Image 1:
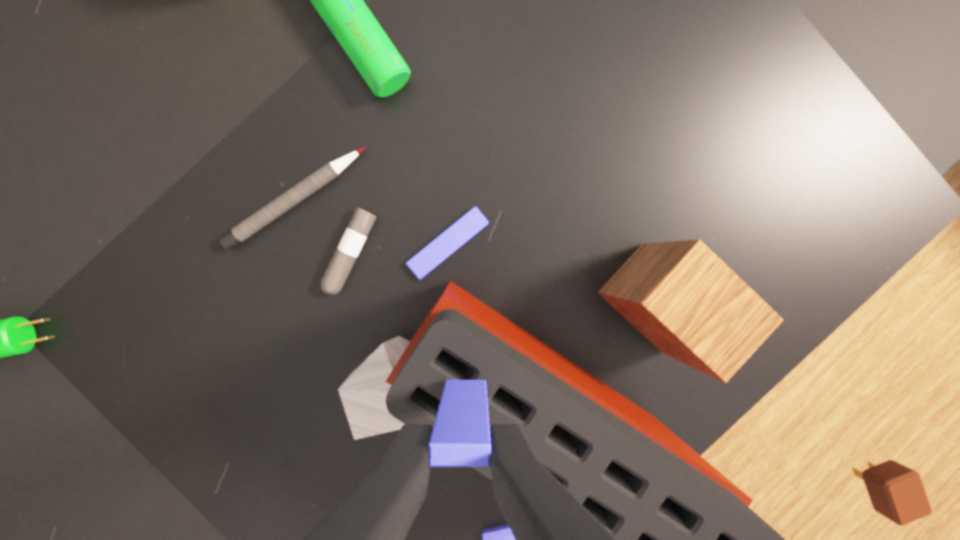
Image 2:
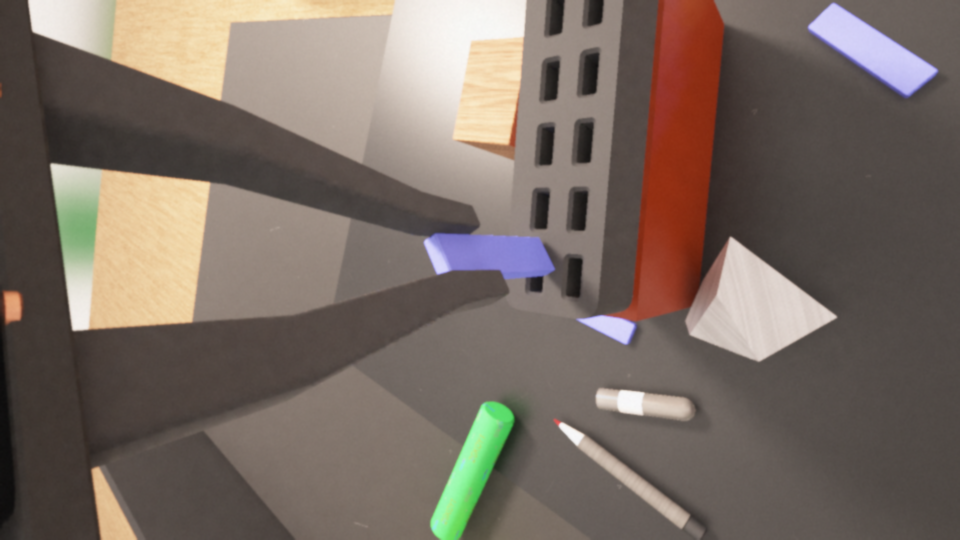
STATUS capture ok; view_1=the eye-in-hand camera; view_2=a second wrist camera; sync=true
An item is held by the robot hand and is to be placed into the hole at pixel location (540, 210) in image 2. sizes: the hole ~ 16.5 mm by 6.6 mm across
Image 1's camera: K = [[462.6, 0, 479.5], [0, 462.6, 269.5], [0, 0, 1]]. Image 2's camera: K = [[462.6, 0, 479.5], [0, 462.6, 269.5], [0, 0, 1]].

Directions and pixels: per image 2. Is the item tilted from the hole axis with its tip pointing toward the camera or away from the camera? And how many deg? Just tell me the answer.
0°
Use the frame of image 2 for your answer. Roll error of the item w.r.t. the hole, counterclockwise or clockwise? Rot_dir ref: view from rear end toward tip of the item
counterclockwise
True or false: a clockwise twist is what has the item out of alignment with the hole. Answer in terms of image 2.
False
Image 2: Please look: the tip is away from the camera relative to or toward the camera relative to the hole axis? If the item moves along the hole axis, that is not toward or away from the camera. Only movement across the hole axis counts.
toward
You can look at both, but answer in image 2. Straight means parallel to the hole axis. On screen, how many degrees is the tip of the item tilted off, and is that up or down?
2°, up
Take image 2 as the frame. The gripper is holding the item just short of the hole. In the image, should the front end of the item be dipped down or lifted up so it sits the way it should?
down
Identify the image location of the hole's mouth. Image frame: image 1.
(512, 405)
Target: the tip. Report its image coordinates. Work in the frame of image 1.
(465, 386)
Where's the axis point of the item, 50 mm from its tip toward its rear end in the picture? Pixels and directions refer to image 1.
(461, 432)
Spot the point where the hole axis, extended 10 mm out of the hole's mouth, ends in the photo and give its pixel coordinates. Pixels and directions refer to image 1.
(515, 414)
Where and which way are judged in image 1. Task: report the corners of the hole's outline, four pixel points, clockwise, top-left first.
(499, 387), (533, 409), (524, 423), (490, 401)
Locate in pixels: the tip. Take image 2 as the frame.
(542, 256)
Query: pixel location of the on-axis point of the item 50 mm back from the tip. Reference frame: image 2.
(469, 258)
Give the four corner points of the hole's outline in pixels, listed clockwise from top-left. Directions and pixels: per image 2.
(535, 191), (548, 190), (545, 229), (532, 228)
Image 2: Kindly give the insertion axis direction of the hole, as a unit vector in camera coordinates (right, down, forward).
[0.61, 0.00, 0.80]
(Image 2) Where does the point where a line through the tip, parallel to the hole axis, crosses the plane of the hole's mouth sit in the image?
(543, 256)
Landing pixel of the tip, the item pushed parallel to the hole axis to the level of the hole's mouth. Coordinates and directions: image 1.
(465, 385)
